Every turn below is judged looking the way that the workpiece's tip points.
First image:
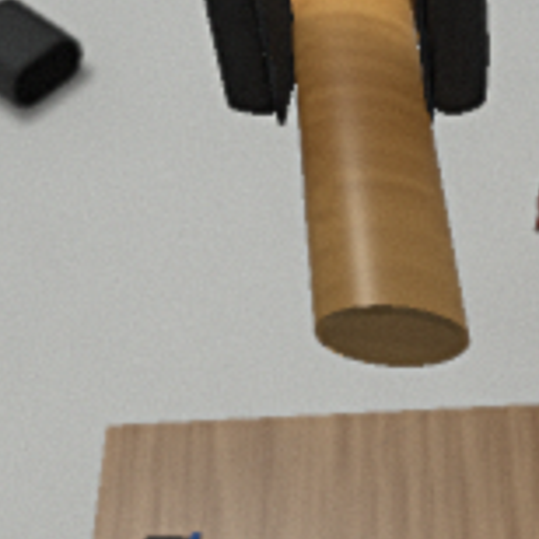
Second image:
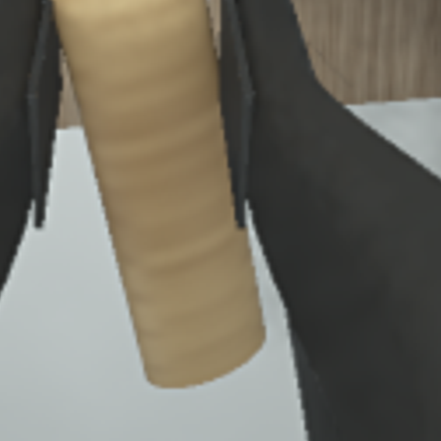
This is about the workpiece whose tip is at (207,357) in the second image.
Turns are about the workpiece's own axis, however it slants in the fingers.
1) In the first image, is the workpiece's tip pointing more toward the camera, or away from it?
Toward
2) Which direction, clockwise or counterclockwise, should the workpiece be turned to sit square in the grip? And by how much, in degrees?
Clockwise, 20.5°
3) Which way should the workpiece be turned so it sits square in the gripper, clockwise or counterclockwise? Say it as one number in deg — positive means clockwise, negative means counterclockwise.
20.5
